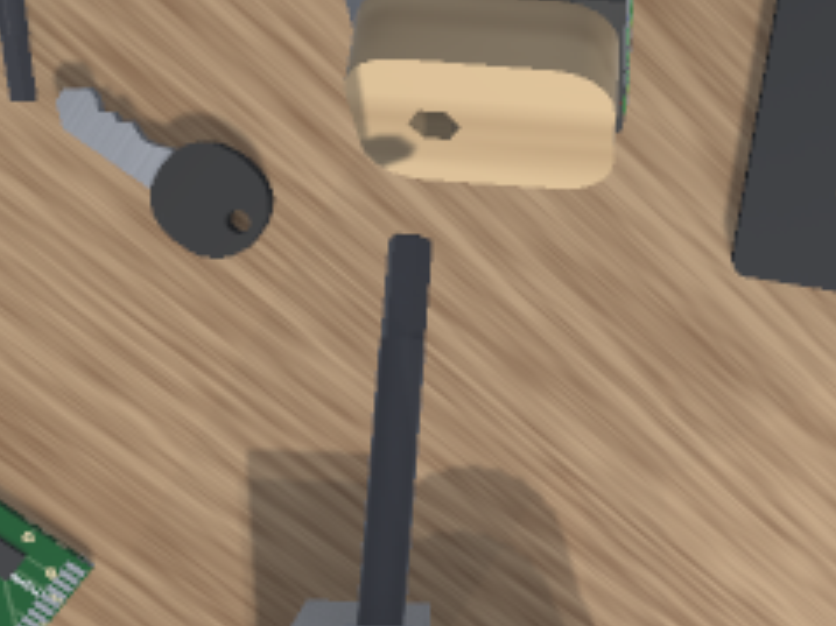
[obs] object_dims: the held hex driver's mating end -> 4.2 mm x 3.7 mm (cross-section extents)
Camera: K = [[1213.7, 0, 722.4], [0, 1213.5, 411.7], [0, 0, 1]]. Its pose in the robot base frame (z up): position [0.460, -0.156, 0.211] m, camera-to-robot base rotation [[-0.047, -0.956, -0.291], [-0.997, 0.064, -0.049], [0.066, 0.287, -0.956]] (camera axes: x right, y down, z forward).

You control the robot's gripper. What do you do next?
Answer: Swing the held hex driver's rear end 3° to the left and 15° toward the viewer, pivoting on its tip. Turn it 6° clockwise, as seen from its rear end. Move the held hex driver 0.8 mm to the right and 5.0 mm toward the viewer. Then guide it straight in.
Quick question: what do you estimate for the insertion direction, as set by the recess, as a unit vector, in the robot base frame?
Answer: [0.77, -0.10, -0.64]
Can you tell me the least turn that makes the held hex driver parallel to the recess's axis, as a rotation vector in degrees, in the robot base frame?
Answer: [2, 15, 0]
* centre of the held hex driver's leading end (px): (410, 238)
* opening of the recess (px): (434, 125)
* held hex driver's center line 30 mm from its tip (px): (385, 554)
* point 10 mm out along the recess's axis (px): (422, 215)
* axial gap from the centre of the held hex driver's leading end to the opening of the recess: 9.7 mm
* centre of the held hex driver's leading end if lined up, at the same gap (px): (422, 213)
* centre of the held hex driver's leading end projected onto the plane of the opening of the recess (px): (422, 153)
